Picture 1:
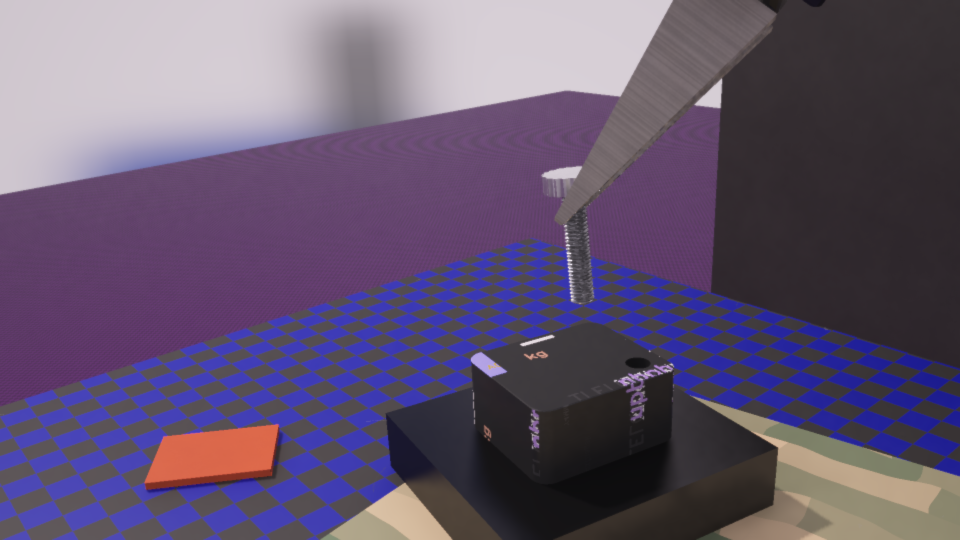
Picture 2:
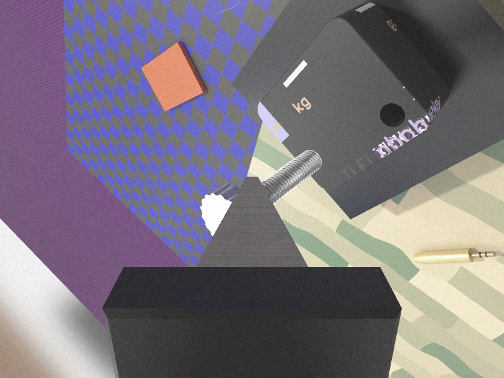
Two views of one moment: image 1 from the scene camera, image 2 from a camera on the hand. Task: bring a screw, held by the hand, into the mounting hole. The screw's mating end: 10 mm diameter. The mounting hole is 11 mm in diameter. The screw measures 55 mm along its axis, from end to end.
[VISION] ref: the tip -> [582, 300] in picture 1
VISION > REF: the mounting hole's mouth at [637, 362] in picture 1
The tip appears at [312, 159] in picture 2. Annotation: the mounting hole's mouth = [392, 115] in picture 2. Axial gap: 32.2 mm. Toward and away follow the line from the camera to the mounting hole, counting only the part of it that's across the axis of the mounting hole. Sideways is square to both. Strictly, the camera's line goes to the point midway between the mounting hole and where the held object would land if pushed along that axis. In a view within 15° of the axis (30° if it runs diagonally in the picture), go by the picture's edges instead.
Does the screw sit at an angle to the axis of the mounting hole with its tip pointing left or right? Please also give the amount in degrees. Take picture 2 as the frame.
right, 5 deg
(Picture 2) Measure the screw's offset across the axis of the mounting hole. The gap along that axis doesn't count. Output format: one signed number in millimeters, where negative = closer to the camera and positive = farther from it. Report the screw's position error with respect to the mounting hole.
21.9
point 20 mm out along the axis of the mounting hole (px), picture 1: [638, 321]
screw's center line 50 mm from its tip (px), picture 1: [572, 183]
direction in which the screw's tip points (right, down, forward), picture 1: [0.12, 0.95, 0.29]
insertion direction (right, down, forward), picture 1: [0.05, 0.94, 0.35]
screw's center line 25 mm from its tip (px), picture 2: [277, 185]
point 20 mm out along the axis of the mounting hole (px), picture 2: [375, 134]
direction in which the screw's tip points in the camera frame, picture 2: [0.65, -0.45, 0.61]
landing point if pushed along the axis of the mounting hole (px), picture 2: [344, 129]
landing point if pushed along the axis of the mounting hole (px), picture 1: [583, 369]
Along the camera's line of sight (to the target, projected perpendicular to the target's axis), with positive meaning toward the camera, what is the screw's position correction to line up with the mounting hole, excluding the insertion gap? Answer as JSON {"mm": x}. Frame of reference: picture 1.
{"mm": -7.2}
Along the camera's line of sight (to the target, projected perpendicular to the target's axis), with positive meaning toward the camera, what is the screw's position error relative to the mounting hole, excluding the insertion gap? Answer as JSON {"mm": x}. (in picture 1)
{"mm": 7.2}
